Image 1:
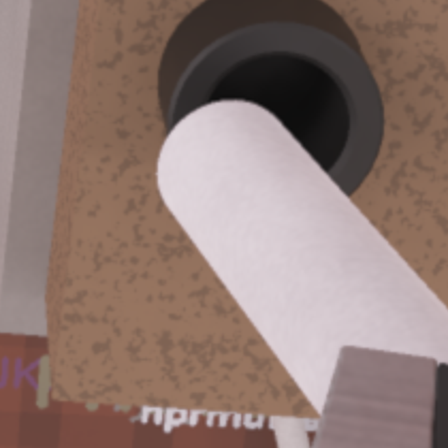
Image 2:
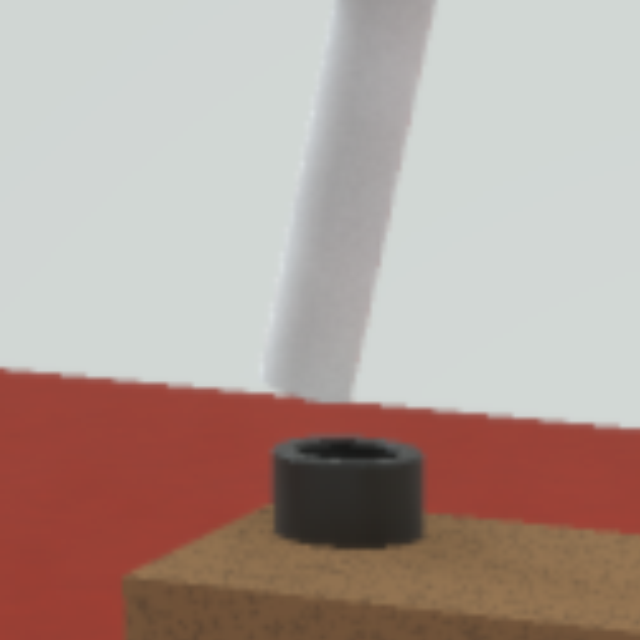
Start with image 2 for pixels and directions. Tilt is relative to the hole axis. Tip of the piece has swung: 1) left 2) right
1

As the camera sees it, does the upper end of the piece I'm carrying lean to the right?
Yes

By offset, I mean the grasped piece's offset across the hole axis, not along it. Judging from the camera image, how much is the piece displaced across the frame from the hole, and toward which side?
5.6 mm toward the left

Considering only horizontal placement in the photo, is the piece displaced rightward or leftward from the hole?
It's displaced leftward.

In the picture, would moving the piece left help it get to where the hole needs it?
No

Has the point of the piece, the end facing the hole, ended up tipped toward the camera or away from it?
Away from it
